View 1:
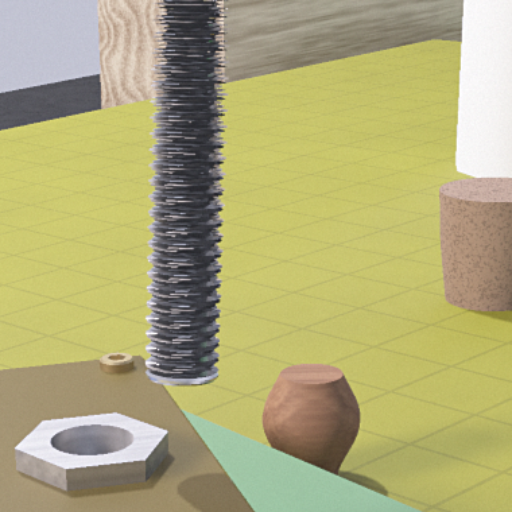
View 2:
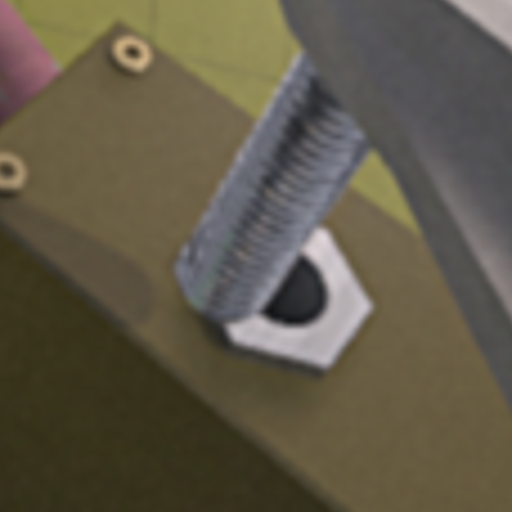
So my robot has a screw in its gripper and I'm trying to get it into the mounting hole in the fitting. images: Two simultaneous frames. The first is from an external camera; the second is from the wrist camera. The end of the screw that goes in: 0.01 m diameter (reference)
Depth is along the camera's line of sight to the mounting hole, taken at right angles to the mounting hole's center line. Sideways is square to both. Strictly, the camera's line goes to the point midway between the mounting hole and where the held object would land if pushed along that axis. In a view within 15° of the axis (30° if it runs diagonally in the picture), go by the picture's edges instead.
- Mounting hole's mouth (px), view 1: [92, 439]
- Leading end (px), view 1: [181, 377]
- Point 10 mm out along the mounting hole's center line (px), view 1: [88, 369]
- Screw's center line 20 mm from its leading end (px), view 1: [185, 227]
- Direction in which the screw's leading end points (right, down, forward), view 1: [-0.01, 0.95, 0.31]
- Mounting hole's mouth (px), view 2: [281, 283]
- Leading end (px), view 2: [220, 282]
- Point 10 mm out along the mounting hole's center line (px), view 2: [306, 235]
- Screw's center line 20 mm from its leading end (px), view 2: [276, 193]
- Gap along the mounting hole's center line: 8.9 mm
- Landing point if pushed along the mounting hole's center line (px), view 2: [200, 324]
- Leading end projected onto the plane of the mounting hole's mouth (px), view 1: [183, 440]
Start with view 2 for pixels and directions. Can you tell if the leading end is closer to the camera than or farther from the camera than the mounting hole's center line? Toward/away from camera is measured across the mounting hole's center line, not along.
Closer
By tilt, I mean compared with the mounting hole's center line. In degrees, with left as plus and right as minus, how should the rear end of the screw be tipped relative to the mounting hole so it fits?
+4°
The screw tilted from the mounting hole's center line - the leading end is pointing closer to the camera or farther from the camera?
Farther
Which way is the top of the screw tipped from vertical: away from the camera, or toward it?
toward
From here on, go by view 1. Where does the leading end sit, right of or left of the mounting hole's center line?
Right
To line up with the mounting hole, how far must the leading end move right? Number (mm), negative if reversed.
-12.3
